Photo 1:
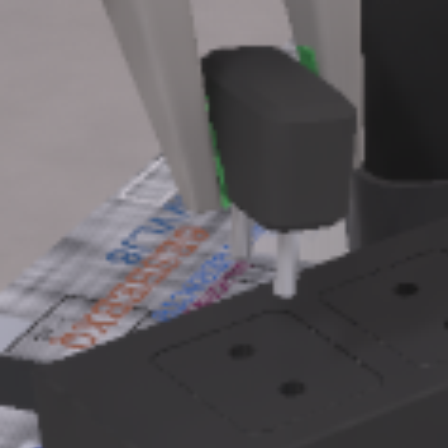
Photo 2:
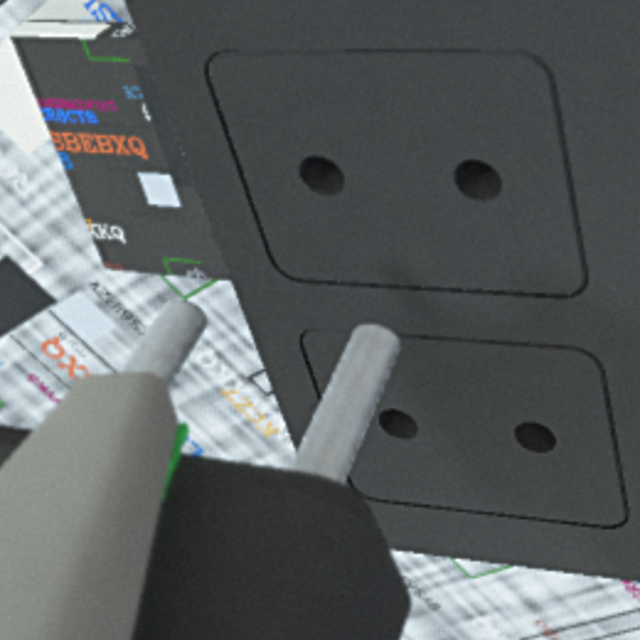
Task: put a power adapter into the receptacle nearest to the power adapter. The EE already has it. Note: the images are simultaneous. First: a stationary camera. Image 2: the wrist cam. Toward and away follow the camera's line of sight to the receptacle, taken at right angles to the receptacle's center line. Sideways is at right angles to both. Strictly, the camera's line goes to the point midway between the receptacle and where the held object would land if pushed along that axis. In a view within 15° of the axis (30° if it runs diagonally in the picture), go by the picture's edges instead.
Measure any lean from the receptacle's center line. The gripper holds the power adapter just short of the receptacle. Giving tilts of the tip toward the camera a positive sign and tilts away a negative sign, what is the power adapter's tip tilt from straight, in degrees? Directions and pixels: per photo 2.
+8°
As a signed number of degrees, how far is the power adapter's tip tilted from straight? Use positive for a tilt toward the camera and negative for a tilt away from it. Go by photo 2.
+8°
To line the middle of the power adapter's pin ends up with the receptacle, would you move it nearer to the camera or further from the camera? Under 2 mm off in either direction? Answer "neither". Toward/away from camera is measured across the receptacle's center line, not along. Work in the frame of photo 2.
neither
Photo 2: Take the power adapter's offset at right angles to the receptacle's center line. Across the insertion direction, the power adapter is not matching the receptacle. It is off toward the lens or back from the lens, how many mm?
Back from the lens, 1.0 mm.
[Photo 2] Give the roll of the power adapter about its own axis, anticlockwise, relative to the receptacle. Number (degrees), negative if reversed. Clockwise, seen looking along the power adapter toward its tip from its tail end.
-5
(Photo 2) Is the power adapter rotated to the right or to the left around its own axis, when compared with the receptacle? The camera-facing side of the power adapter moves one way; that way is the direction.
right
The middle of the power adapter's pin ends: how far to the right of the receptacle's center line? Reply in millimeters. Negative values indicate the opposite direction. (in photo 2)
-1.2
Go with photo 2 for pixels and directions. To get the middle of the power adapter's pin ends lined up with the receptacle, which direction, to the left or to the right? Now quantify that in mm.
1.2 mm right
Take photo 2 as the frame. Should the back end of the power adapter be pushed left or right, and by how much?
Left, 7°
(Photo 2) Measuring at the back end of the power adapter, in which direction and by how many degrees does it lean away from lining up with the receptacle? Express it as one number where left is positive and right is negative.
-7°
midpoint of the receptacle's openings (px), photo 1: (266, 369)
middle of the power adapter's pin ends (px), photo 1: (262, 275)
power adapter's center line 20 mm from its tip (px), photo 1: (269, 180)
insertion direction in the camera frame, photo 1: [-0.01, 0.87, 0.50]
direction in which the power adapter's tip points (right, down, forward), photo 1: [-0.14, 0.91, 0.39]
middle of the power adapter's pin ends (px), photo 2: (282, 322)
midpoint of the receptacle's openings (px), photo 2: (398, 178)
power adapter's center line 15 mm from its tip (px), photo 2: (194, 485)
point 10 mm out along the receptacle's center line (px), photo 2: (357, 236)
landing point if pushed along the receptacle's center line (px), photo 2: (385, 177)
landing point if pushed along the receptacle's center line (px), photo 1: (270, 373)
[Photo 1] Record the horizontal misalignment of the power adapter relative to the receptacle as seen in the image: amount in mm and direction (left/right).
0.8 mm right
